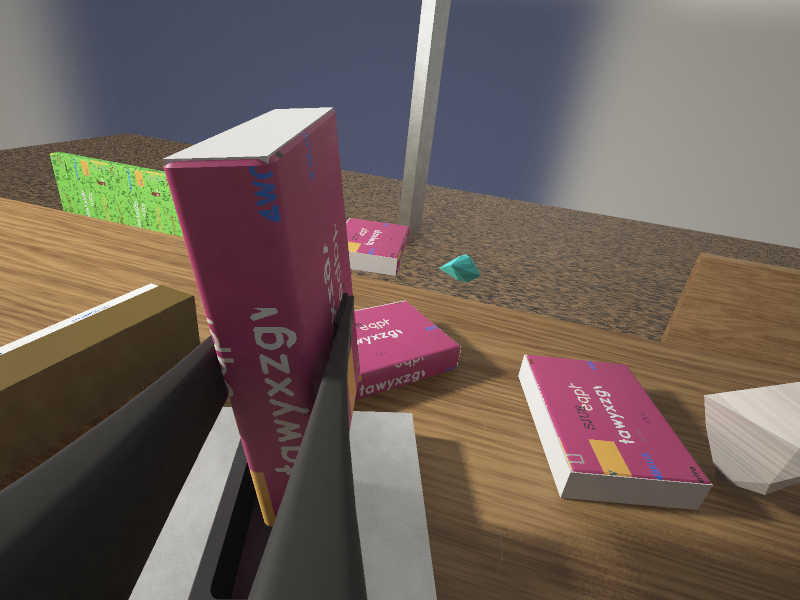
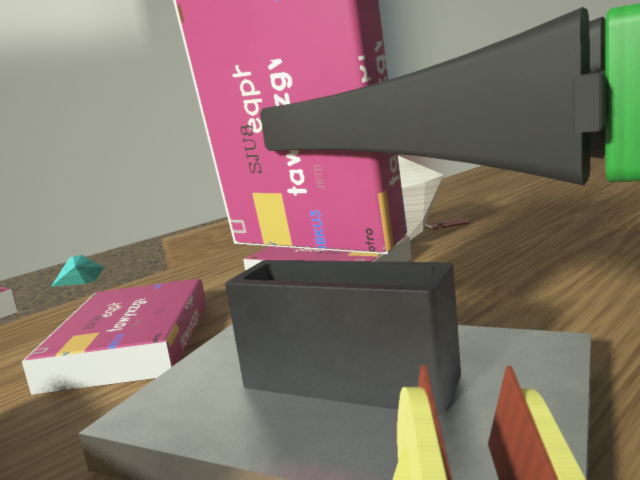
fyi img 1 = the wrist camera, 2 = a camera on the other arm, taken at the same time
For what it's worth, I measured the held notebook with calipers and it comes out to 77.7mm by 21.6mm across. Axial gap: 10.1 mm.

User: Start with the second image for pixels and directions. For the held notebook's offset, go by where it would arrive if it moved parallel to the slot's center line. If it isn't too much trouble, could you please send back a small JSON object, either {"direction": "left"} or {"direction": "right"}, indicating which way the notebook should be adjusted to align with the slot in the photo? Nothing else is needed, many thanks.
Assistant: {"direction": "right"}

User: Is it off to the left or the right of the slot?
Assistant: left

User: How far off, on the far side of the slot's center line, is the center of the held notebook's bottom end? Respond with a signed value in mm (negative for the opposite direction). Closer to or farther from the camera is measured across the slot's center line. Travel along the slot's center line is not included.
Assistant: 20.0

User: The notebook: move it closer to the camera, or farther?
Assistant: Closer

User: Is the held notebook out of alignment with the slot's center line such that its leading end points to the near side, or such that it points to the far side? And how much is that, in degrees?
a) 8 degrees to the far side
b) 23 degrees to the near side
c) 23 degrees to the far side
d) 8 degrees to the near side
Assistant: a

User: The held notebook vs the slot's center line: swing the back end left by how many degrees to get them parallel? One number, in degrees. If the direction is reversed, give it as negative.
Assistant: -3

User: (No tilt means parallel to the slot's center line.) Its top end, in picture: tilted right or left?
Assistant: left

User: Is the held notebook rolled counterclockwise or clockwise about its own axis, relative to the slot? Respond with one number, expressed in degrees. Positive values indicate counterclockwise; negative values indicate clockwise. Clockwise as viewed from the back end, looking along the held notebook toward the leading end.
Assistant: -6

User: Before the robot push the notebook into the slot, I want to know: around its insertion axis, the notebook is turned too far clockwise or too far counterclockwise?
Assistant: Too far clockwise

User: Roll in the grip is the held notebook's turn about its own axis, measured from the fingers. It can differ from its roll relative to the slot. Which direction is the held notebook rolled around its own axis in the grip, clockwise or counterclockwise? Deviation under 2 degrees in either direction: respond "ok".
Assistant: ok
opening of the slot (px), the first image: (273, 482)
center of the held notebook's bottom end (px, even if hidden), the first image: (321, 432)
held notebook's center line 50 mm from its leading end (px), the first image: (302, 318)
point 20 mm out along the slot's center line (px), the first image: (272, 440)
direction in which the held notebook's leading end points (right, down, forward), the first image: [0.03, 0.87, 0.49]
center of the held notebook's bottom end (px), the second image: (317, 238)
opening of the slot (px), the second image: (335, 273)
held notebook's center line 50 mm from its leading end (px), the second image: (295, 124)
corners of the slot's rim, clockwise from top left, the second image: (239, 279), (267, 262), (438, 266), (422, 285)
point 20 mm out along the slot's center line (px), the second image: (329, 225)
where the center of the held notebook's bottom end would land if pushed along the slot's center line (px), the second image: (320, 261)
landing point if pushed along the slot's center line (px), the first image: (320, 452)
